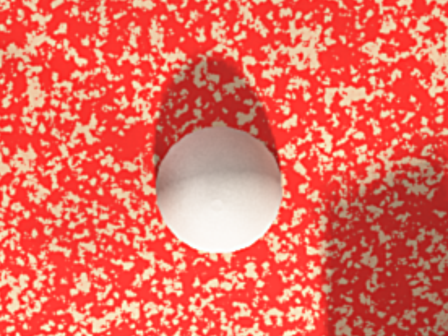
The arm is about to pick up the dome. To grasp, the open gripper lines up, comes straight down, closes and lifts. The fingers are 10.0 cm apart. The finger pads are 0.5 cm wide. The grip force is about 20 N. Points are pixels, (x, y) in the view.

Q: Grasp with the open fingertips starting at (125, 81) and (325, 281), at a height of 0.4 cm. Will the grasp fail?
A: No
